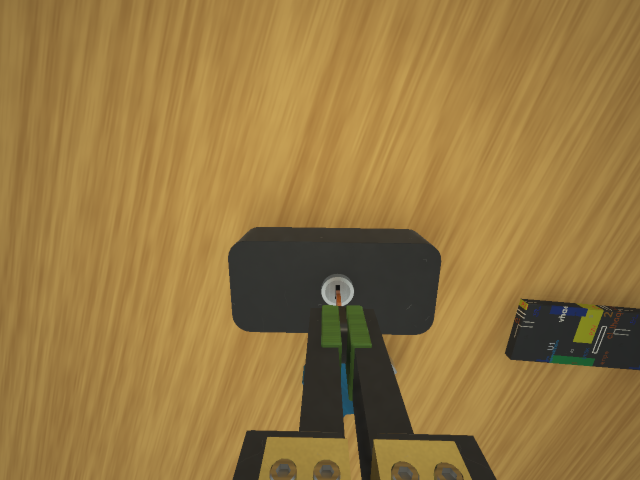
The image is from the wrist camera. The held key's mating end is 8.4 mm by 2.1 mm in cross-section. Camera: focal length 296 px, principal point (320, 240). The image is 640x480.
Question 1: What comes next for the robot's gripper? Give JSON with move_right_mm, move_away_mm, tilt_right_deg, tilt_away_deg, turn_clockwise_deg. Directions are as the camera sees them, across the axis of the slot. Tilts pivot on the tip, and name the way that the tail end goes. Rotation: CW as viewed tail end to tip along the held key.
{"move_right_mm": 0.0, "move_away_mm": 0.0, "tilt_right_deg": 0, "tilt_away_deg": 0, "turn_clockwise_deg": 0}
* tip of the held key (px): (337, 292)
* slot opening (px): (337, 292)
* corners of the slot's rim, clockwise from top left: (335, 284), (340, 284), (339, 299), (335, 299)
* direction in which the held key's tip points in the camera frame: [0.02, -0.27, 0.96]
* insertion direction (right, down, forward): [0.02, -0.27, 0.96]
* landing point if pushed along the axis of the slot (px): (337, 292)
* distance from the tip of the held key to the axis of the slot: 0.0 mm
